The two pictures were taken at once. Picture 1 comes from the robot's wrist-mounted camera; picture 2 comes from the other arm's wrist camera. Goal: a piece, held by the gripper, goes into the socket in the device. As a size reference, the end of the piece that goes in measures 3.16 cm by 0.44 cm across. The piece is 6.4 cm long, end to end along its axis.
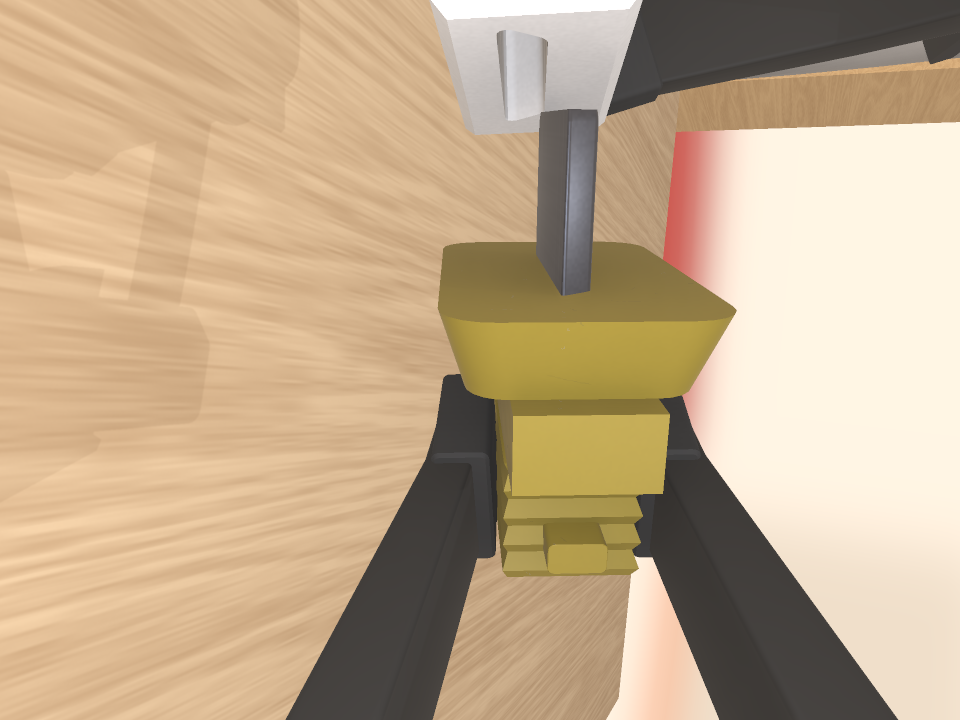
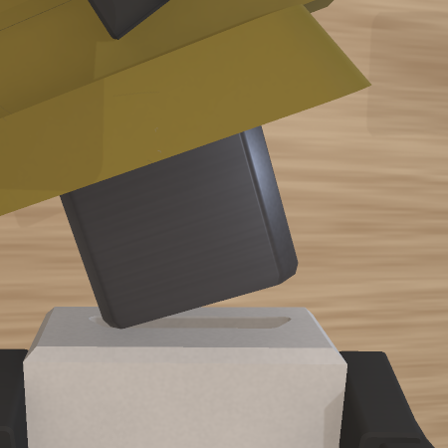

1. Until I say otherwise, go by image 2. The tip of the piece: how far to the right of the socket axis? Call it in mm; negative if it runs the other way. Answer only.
1

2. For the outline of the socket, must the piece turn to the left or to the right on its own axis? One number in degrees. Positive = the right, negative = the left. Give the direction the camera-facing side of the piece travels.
6

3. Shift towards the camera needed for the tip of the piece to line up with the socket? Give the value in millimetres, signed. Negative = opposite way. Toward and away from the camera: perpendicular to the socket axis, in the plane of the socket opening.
-6

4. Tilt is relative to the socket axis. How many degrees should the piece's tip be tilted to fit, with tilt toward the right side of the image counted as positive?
-18°

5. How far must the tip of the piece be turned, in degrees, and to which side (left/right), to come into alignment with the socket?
18 degrees, left

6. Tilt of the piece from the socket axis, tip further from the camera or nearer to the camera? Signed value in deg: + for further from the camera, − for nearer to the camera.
-2
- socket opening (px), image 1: (523, 81)
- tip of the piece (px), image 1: (567, 110)
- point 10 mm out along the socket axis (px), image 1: (525, 150)
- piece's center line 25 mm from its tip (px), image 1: (560, 283)
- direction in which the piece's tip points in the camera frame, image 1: [0.00, -0.95, -0.31]
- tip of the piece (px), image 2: (198, 303)
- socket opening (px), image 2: (189, 322)
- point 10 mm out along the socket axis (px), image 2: (190, 262)
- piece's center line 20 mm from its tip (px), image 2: (159, 178)
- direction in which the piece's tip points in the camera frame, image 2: [0.33, 0.91, 0.26]
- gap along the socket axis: 5 mm
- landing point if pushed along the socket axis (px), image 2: (198, 333)
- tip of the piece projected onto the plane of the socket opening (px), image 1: (566, 76)
